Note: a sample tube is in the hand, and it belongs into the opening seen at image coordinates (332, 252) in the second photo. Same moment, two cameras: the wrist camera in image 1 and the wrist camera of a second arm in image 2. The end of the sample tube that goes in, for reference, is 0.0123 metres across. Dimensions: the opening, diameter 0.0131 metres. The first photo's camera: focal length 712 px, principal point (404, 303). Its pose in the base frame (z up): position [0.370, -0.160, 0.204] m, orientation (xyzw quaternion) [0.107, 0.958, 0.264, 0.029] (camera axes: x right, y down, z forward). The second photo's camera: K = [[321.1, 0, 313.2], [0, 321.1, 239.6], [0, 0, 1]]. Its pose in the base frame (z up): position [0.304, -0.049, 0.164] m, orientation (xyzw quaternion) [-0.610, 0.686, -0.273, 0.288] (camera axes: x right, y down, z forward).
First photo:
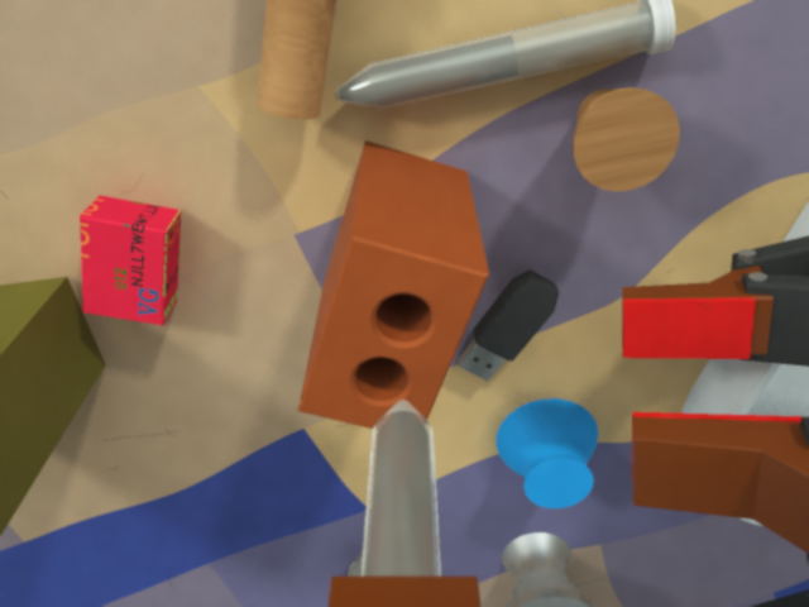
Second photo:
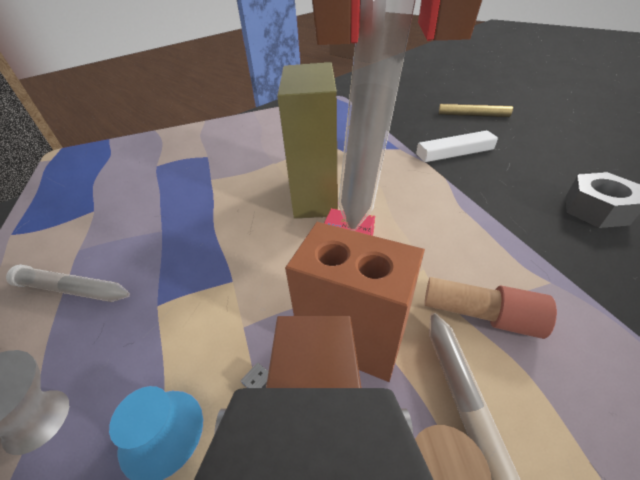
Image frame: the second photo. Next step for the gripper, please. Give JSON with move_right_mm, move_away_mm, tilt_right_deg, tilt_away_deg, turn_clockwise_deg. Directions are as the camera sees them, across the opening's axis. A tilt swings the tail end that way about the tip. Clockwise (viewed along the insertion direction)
{"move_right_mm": -7.7, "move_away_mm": 5.9, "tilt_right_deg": -5, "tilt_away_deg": 0, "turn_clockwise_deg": 0}
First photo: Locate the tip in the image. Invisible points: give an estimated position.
(403, 405)
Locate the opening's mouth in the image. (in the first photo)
(381, 382)
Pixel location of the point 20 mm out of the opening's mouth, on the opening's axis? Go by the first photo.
(378, 437)
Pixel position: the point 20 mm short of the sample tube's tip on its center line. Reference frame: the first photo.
(402, 465)
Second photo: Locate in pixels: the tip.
(352, 228)
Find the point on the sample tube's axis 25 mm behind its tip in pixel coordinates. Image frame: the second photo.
(361, 169)
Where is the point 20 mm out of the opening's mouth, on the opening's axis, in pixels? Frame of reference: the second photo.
(331, 216)
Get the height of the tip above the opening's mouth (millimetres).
19
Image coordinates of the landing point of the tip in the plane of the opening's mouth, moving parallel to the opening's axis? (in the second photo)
(351, 263)
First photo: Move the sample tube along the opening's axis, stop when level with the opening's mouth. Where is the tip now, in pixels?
(403, 354)
